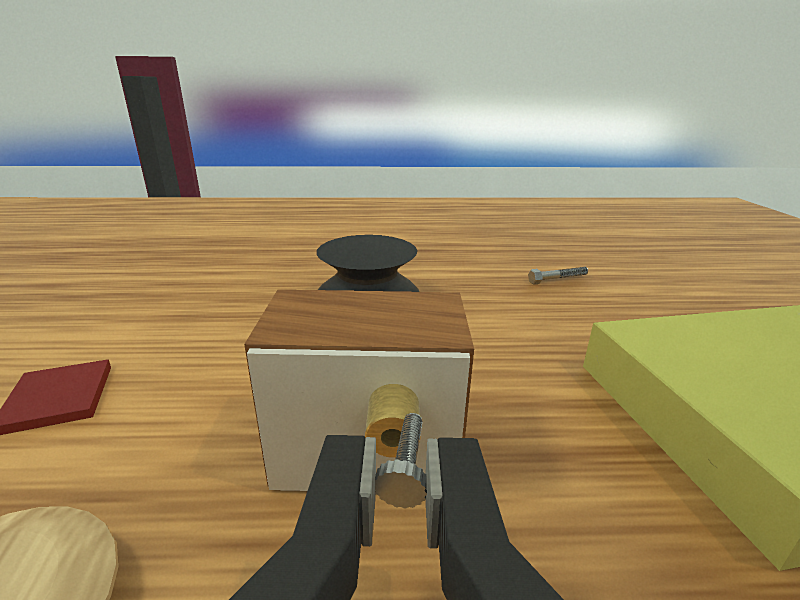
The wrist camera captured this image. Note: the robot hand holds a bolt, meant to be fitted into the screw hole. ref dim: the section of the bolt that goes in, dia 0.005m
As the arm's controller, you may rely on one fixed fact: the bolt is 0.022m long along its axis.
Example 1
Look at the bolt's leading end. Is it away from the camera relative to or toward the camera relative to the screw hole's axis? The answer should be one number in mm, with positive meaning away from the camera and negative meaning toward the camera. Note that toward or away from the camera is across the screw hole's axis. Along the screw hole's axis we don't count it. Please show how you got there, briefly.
Tip at [413, 419], screw hole at [392, 438]
Gap along the axis ≈ 0.5 mm
Pushed straight in, it lands at [413, 418]
Its miss has a component of 20.2 px toward the camera
Scale that way ≈ 2.89 px/mm
Offset = 20.2 / 2.89 = 7.0 mm
Answer: -7.0
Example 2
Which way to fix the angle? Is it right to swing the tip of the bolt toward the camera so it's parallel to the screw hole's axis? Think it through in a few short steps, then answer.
If it were straight, the bolt would be seen about 41° from end-on
It's seen about 45° from end-on
Its rear end leans 45 - 41 = 4° away from the camera, so its tip points toward the camera
Answer: No
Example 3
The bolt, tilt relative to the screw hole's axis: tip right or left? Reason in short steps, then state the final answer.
Tip at [413, 419]
20 mm back along its center line: [400, 483]
If it were straight, that would be at [415, 481]
The difference has a component of 14.2 px left
At about 4.5 px/mm, that's 14.2 / 4.5 = 3.2 mm
Its rear end leans asin(3.2 / 20) = 9° that way, so its tip points right
Answer: Right
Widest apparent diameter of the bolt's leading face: 18 px
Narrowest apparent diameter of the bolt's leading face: 13 px
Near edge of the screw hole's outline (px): [392, 428]
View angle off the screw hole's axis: 44°
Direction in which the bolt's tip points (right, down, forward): [0.18, -0.49, 0.86]
